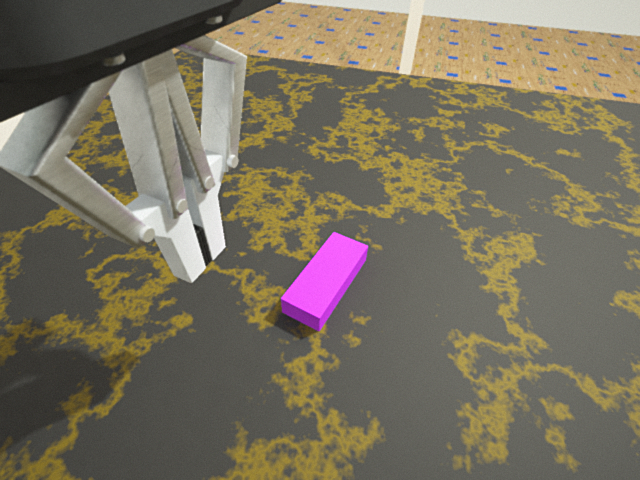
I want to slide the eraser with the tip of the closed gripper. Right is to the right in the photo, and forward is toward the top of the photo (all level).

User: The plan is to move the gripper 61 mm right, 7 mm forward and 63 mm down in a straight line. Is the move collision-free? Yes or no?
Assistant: No
